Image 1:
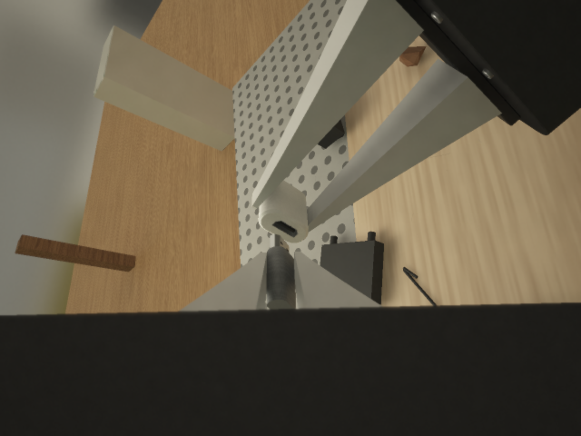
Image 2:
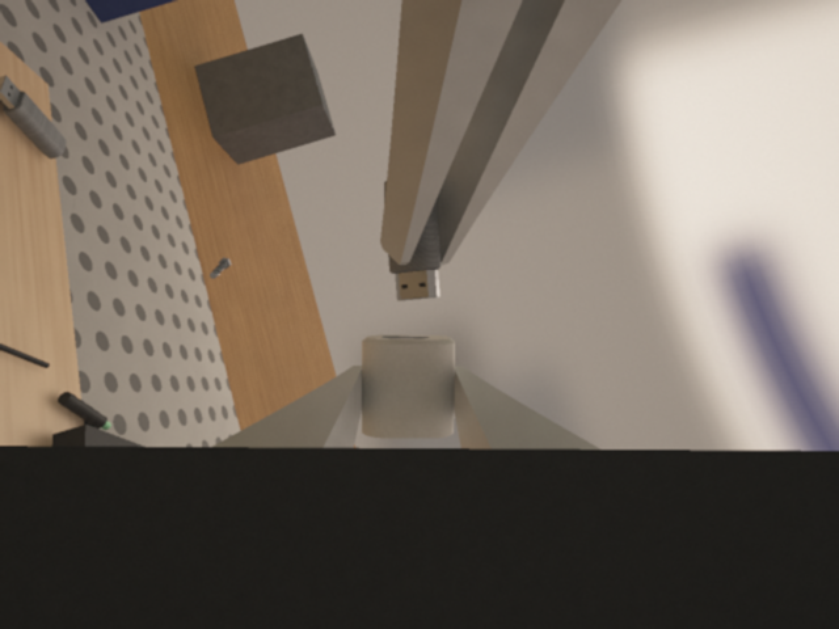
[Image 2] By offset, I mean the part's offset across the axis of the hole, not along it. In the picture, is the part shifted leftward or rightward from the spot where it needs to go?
It's shifted rightward.
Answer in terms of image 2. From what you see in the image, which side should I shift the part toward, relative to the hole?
The left
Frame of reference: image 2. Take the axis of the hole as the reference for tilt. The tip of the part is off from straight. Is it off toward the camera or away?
toward
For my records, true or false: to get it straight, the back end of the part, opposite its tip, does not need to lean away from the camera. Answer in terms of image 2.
True
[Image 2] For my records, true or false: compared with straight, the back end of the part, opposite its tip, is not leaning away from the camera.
False
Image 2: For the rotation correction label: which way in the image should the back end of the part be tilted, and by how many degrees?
Right, 5°
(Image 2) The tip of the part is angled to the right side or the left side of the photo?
It is angled to the right side.
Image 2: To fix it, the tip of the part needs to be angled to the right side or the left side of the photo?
It needs to be angled to the left side.
